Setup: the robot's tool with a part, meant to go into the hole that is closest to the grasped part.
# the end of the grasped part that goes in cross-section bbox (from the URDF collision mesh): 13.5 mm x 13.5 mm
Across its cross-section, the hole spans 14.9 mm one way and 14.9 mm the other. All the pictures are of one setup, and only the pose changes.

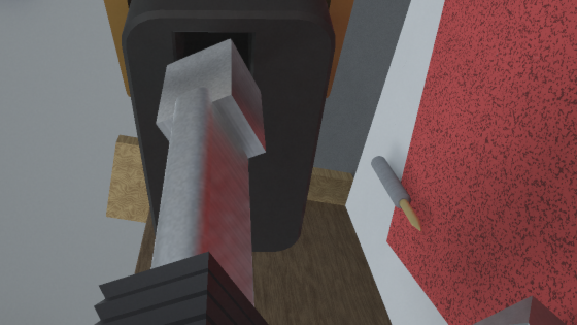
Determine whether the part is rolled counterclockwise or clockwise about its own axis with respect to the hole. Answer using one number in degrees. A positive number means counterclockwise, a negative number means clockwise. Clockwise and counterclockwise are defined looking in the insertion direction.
26
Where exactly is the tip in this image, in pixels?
[215, 69]
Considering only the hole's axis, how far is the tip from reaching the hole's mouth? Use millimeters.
1.6 mm

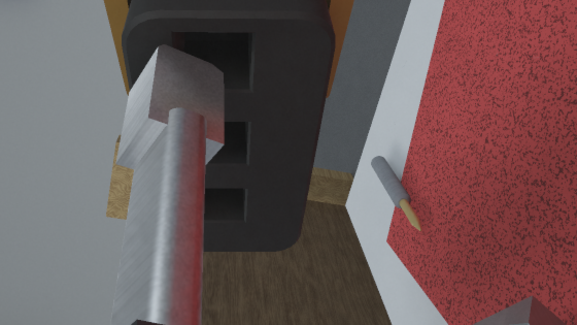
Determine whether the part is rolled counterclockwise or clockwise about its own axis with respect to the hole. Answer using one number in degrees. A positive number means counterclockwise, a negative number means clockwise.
-30
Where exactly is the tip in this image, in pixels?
[176, 71]
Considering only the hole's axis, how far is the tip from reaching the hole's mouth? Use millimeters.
2.7 mm
